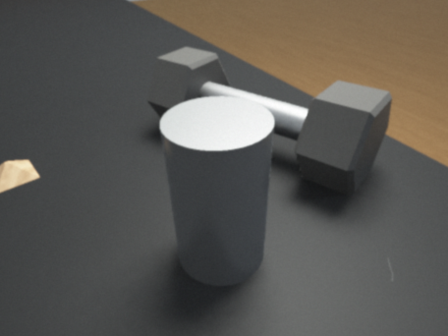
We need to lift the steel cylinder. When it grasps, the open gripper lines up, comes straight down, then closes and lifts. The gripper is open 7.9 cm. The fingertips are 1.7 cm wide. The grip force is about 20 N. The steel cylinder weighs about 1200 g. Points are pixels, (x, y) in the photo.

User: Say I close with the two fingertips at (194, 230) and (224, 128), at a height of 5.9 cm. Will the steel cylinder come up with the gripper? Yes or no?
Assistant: Yes
